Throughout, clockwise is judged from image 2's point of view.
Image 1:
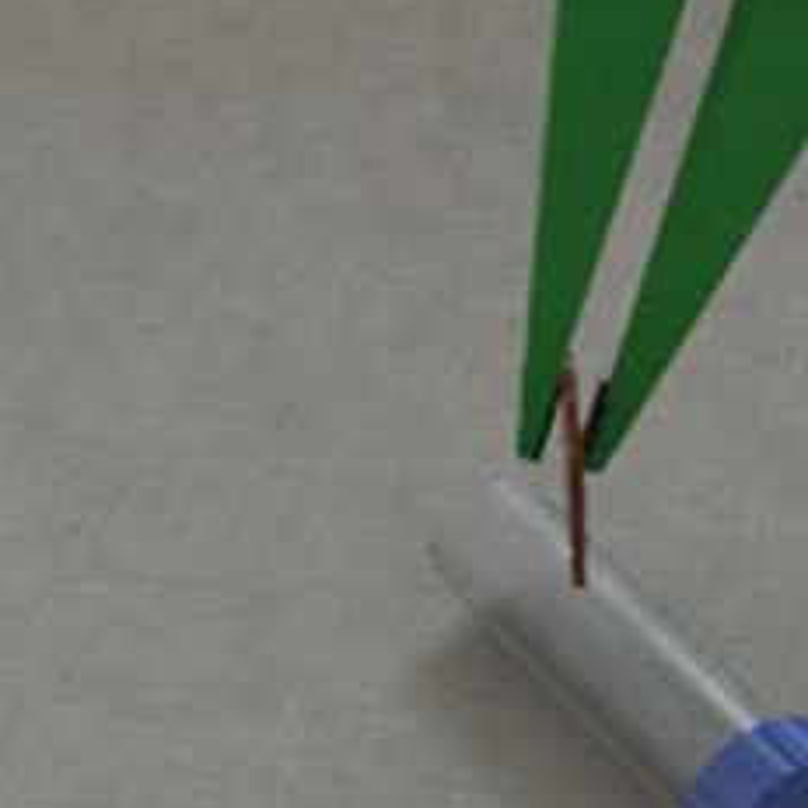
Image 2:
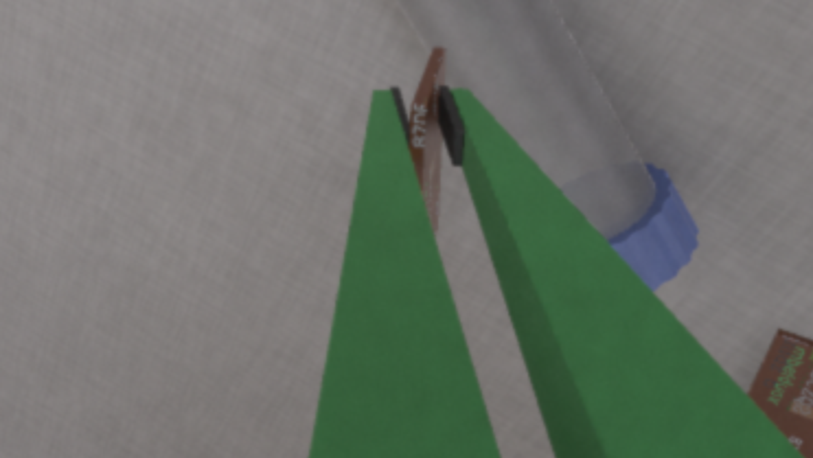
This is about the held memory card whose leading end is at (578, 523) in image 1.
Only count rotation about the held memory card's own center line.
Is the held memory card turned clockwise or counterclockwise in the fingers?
clockwise
